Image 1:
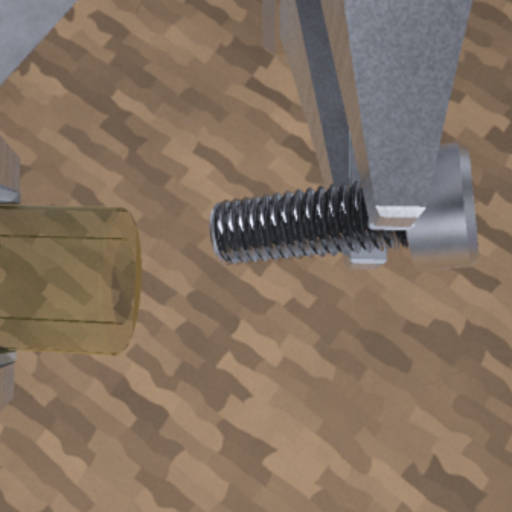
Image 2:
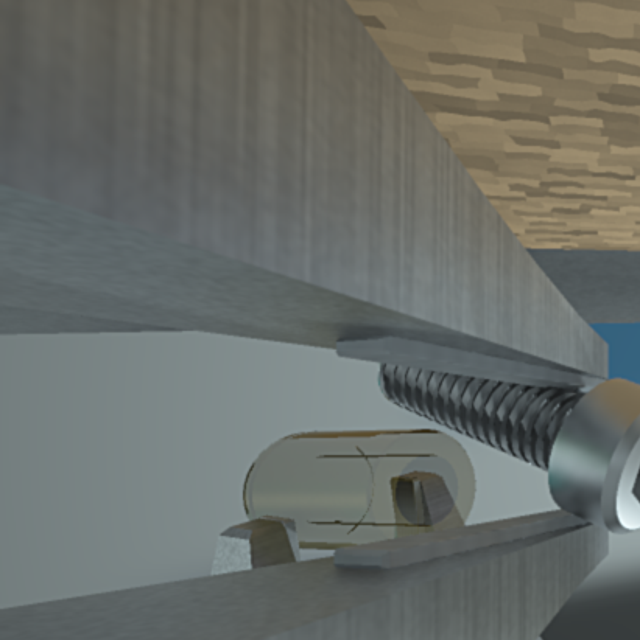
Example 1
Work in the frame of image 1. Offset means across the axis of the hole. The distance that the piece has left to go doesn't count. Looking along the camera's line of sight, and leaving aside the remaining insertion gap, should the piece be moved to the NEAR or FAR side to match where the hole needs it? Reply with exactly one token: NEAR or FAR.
NEAR
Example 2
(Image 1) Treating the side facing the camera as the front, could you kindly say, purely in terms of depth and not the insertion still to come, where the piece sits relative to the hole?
Behind it
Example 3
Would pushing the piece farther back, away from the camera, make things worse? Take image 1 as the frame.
Yes
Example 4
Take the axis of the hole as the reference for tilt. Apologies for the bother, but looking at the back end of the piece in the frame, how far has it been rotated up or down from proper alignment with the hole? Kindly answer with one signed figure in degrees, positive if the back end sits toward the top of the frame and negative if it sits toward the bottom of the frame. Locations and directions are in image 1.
+6.6°
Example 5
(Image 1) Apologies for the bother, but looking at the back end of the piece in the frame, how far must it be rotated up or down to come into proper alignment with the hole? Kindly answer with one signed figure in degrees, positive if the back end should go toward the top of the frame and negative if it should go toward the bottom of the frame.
-6.6°
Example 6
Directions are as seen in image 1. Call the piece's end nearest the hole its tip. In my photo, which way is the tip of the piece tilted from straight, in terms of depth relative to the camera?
Away from the camera
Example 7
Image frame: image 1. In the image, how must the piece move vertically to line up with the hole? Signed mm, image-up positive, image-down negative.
-8.2 mm
